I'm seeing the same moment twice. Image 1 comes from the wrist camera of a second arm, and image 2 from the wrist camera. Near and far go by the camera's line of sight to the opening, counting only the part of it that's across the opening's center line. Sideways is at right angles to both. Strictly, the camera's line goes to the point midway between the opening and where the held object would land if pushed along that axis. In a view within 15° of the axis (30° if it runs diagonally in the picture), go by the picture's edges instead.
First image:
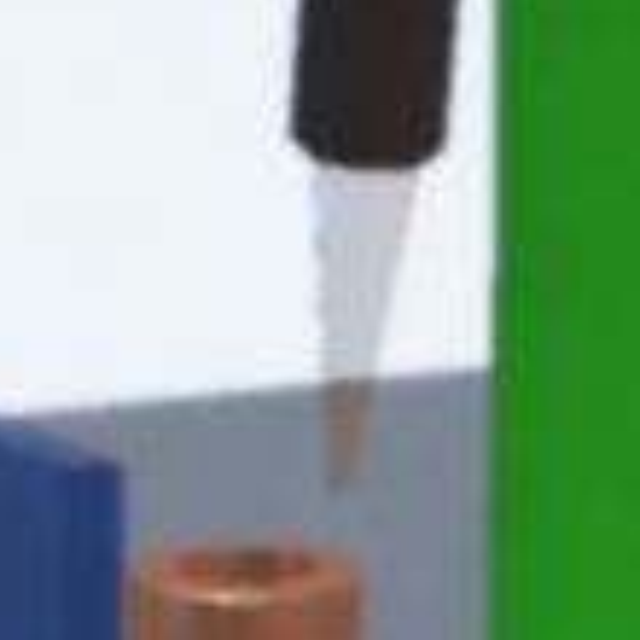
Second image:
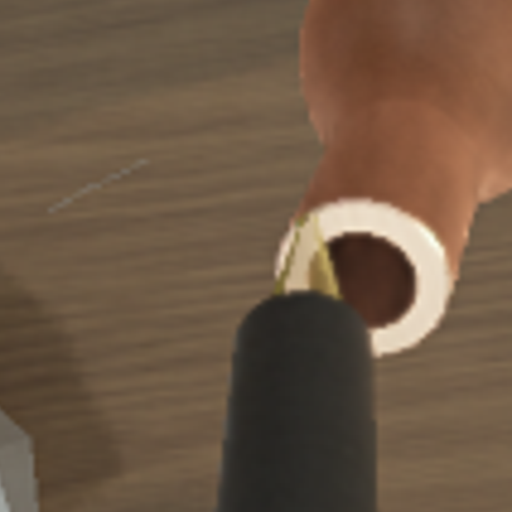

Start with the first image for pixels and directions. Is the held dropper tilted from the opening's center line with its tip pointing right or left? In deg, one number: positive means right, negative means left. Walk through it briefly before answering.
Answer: Tip at (338, 491)
30 mm back along its center line: (371, 85)
If it were straight, that would be at (339, 73)
The difference has a component of 30.6 px right
At about 14.52 px/mm, that's 30.6 / 14.52 = 2.1 mm
Its back end leans asin(2.1 / 30) = 4° that way, so its tip points left
Answer: -4
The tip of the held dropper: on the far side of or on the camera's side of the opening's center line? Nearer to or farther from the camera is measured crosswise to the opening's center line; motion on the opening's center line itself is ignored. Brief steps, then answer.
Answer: The first image: tip at (338, 491), opening at (242, 566)
The second image: tip at (309, 219), opening at (362, 281)
Let g be the gap along the axis, d the offset away from the first image's camera, and s the offset to the right in the first image
s ≈ 6.7 mm
In the first image it looks 5.3 mm out along the axis: 0.97 g + 0.23 d = 5.3
In the second image it looks -6.6 mm across the axis (right is positive): -1.0 d - 0.04 s = -6.6
Solving: g = 4.0 mm, d = 6.3 mm
Answer: Far side
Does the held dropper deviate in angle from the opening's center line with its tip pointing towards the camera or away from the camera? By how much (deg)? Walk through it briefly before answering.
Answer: If it were straight, the held dropper would be seen about 78° from end-on
It's seen about 69° from end-on
Its back end leans 78 - 69 = 9° towards the camera, so its tip points away from the camera
Answer: Away, 9°
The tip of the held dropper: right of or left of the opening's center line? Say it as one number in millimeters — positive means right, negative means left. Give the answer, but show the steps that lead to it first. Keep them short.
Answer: Tip at (338, 491), opening at (242, 566)
Gap along the axis ≈ 4.0 mm
Pushed straight in, it lands at (337, 545)
Its miss has a component of 95.0 px right
Scale that way ≈ 14.12 px/mm
Offset = 95.0 / 14.12 = 6.7 mm
Answer: 6.7
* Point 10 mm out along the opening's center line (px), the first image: (242, 425)
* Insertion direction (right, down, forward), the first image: [0.00, 0.94, 0.33]
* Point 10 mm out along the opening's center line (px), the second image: (344, 330)
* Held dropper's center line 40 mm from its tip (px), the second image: (300, 437)
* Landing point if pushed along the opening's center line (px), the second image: (317, 201)
